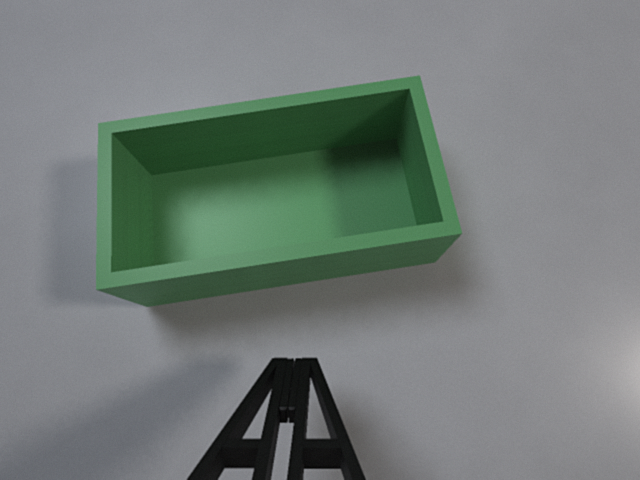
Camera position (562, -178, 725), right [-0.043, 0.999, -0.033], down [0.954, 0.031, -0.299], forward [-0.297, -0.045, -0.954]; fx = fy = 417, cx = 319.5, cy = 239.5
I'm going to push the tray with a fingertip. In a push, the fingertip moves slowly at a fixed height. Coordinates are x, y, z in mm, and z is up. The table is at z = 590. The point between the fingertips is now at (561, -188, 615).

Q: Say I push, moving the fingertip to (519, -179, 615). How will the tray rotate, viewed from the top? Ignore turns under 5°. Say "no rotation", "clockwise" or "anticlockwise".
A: anticlockwise

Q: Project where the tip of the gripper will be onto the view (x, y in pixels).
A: (336, 209)

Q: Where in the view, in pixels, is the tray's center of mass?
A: (278, 201)

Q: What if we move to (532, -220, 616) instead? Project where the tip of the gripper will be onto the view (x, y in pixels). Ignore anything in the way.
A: (185, 248)

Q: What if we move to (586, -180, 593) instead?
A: (326, 456)
